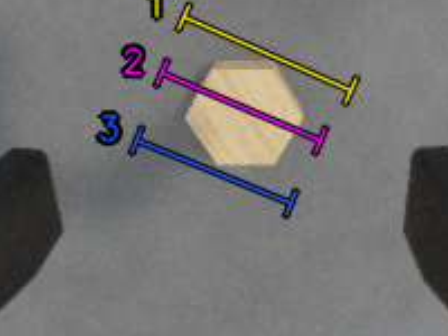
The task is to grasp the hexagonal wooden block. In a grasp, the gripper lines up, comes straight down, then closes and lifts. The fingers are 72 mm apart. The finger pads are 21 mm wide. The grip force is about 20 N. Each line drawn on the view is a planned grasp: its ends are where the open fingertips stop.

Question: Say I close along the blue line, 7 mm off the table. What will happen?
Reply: It slips out as the fingers close.
